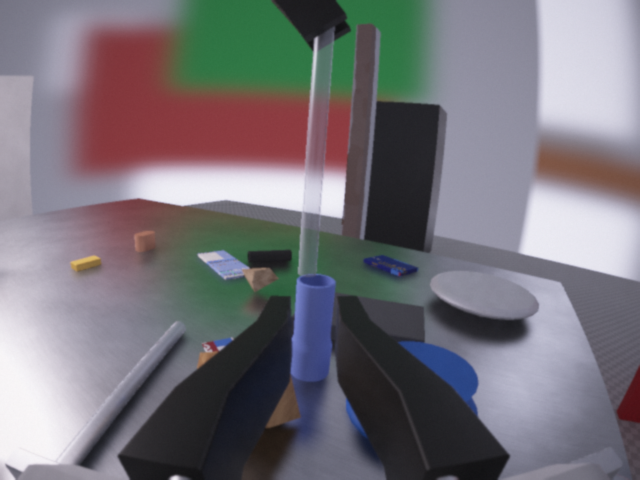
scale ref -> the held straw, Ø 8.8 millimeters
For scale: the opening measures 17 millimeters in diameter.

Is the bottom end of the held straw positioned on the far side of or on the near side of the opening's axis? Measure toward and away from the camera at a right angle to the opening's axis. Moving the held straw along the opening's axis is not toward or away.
near side
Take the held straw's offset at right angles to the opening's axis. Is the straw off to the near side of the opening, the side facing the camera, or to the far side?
near
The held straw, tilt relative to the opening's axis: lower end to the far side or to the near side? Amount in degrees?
0°
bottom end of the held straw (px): (307, 273)
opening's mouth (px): (316, 280)
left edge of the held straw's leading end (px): (298, 273)
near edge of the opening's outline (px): (316, 286)
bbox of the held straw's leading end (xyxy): [298, 270, 315, 276]
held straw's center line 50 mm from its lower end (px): (314, 172)
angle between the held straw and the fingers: 36°
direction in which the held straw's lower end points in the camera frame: [-0.07, 0.96, 0.28]
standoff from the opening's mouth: 4.1 mm
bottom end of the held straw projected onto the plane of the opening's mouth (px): (306, 281)
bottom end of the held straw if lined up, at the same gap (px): (317, 272)
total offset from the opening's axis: 5.5 mm
